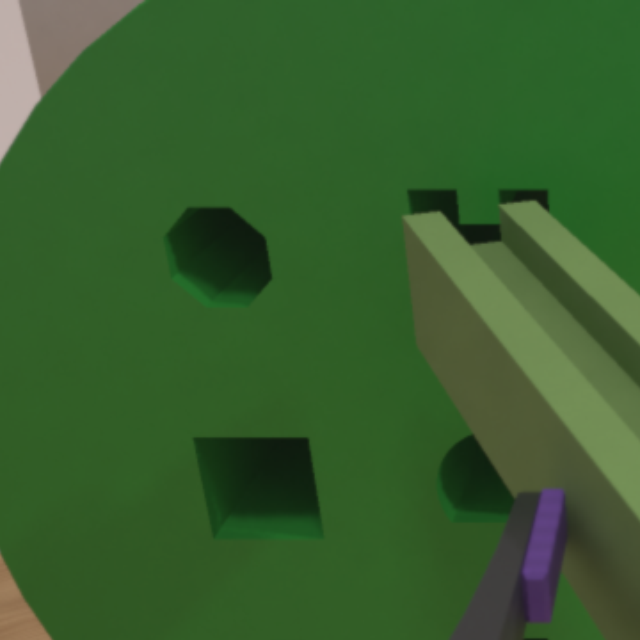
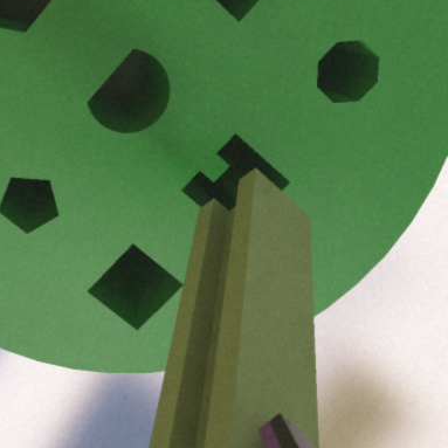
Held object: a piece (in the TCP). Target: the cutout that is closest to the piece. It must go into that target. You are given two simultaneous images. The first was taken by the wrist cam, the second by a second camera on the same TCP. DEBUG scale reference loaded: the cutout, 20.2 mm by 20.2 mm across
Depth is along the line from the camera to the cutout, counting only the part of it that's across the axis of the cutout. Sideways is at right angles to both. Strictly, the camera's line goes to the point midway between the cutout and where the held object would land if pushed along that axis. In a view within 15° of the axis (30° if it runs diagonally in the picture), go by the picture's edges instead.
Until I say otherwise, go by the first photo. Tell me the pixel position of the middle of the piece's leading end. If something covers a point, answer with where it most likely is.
[473, 271]

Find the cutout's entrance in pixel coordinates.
[483, 258]

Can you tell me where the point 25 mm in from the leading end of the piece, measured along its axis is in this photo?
[526, 334]

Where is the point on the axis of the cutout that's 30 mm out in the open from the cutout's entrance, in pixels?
[447, 328]

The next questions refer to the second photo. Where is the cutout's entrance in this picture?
[235, 186]

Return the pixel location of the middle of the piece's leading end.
[253, 210]

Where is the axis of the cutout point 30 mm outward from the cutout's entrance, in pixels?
[271, 228]

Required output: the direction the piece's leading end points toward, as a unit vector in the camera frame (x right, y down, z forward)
[0.29, -0.55, 0.79]

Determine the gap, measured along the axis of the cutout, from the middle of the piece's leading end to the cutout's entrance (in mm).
13.1

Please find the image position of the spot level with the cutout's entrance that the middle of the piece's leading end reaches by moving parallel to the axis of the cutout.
[239, 193]

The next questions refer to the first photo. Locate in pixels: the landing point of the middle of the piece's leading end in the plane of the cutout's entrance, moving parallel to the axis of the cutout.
[487, 243]

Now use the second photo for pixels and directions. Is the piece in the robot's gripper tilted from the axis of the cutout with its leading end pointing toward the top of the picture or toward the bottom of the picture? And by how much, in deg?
16 degrees up

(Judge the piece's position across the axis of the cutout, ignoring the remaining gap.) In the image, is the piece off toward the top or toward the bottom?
Bottom

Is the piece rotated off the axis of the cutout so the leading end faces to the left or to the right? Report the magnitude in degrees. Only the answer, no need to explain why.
17 degrees right

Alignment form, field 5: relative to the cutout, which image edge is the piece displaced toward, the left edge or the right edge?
Right edge

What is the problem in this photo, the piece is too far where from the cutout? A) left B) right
B
